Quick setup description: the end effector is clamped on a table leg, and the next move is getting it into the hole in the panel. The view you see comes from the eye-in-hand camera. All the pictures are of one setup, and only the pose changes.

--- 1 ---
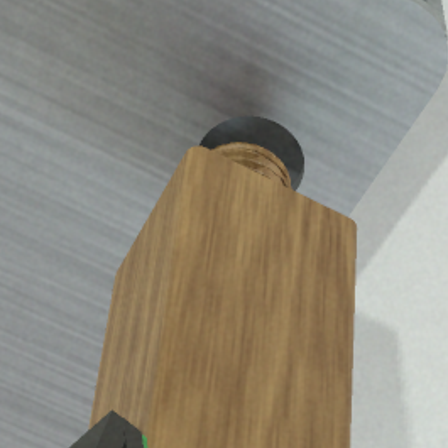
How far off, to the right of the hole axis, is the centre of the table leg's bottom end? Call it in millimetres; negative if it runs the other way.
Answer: -1.1
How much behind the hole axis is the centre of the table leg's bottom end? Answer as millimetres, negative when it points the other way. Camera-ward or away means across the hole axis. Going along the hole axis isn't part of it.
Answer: -1.5
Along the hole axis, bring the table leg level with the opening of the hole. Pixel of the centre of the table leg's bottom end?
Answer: (243, 156)
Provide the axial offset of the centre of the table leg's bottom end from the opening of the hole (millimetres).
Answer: 9.3

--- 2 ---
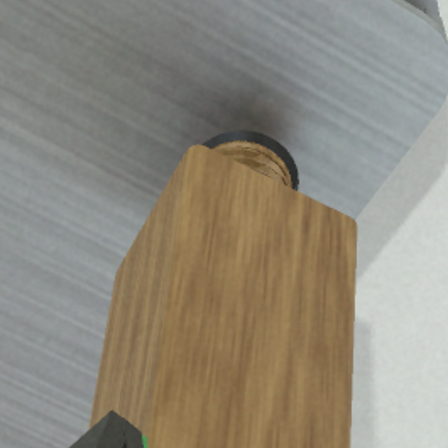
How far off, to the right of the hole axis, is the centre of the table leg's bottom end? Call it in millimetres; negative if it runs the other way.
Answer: -0.1
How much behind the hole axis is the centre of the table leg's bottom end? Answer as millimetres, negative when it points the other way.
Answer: -0.1
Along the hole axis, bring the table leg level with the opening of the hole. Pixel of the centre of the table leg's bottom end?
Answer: (240, 181)
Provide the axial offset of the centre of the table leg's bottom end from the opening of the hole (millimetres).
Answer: 1.0

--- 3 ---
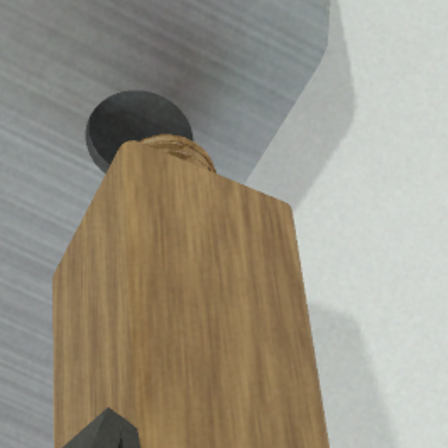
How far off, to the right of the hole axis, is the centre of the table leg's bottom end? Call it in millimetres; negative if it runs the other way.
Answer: 5.3
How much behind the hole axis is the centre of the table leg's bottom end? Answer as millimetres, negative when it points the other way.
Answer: -1.3
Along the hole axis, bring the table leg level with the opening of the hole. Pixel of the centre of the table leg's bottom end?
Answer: (173, 141)
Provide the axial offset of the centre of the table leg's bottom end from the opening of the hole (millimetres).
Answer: 11.7

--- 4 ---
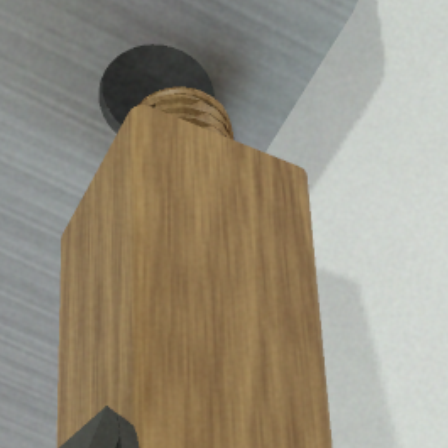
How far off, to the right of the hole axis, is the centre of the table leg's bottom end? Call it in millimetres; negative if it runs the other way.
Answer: 4.2
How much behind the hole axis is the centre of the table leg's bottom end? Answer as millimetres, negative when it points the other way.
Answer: 2.4
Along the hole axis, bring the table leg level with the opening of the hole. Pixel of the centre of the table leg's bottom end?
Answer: (181, 119)
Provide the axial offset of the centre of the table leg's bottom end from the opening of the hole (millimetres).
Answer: 3.5

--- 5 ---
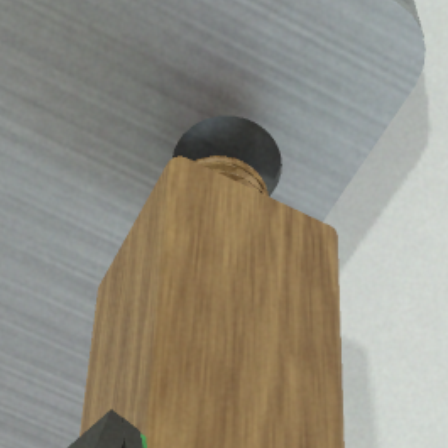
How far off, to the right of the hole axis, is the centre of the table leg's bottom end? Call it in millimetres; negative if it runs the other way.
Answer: -1.0
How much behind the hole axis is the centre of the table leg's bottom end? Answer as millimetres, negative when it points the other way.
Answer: 1.6
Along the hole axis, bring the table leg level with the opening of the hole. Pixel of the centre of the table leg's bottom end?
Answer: (219, 175)
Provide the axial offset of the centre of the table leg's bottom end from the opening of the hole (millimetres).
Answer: 8.1

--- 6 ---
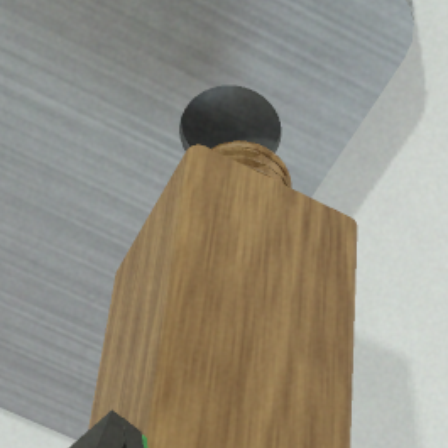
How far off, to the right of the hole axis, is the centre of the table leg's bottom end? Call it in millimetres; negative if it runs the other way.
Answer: 2.7
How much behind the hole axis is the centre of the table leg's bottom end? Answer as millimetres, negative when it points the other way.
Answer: -5.0
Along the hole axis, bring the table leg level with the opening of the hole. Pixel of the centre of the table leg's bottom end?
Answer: (249, 107)
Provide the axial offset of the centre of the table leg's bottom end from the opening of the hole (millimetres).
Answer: 25.4
